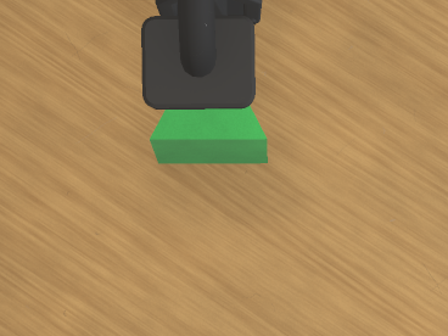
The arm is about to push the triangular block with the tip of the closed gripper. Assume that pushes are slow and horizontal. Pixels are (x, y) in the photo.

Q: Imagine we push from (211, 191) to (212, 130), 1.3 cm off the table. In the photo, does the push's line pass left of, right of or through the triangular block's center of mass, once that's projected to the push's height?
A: Through it

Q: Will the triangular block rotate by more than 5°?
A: No
